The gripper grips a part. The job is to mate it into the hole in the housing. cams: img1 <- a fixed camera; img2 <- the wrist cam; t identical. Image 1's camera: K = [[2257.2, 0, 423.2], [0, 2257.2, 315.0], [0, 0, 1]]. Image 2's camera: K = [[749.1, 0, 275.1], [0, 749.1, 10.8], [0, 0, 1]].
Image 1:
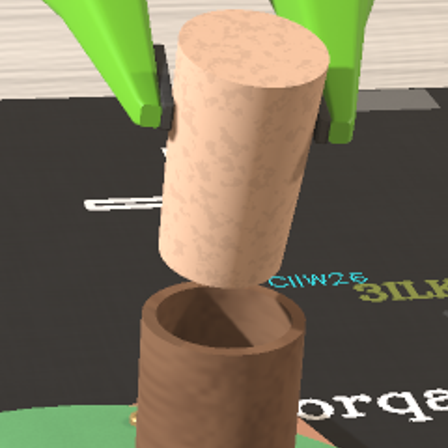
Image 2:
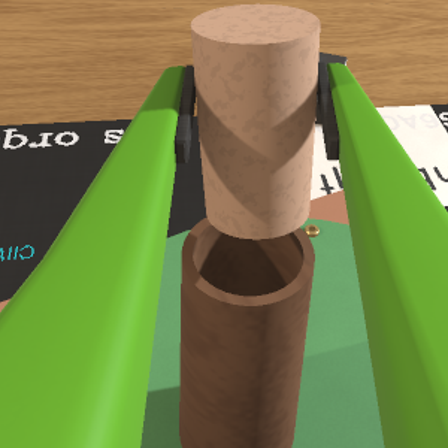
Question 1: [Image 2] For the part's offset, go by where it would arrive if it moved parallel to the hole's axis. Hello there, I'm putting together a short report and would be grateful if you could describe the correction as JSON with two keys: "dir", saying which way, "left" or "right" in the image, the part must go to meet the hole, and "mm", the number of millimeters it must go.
{"dir": "left", "mm": 1.4}
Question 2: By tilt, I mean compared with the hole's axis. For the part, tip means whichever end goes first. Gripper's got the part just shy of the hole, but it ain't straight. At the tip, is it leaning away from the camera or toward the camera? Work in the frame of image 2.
Toward
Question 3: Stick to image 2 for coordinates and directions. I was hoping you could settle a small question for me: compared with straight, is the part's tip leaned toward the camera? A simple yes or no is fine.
Yes
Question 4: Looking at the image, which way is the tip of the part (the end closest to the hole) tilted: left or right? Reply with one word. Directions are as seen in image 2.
right
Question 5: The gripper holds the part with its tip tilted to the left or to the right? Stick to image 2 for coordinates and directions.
The tip is tilted to the right.
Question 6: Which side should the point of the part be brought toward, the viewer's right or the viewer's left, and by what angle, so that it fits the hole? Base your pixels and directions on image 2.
The viewer's left, 4°
